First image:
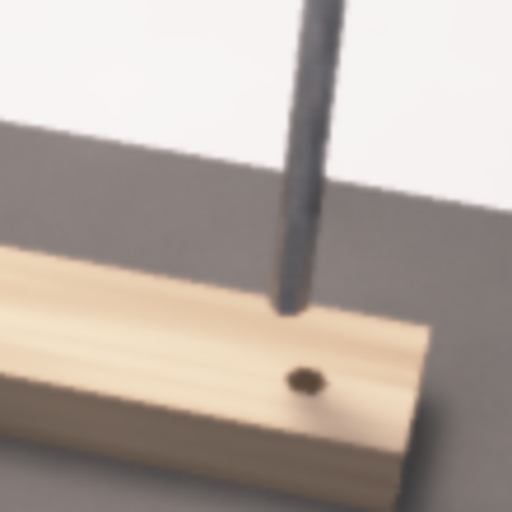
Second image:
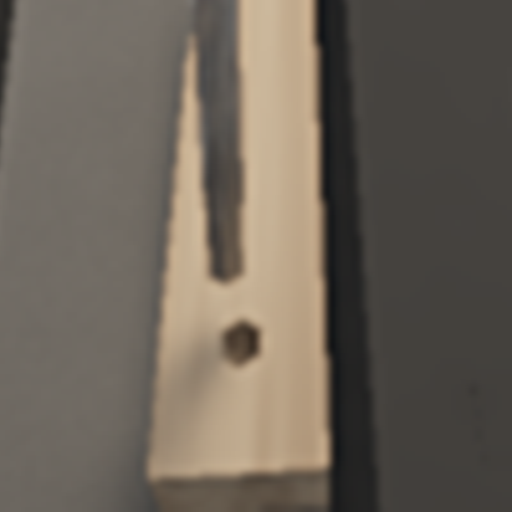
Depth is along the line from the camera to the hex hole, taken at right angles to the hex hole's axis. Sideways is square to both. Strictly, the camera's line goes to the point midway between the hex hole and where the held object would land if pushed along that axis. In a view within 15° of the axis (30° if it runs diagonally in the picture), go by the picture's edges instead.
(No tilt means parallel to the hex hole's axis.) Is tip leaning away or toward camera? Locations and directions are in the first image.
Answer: toward
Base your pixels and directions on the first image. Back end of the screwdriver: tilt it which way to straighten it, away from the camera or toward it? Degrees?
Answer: Toward the camera, 7.9°
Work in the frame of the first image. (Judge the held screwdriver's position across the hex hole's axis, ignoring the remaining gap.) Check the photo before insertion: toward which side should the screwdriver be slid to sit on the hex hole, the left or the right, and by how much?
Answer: The right, 2.5 mm
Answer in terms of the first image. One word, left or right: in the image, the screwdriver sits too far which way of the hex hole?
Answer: left
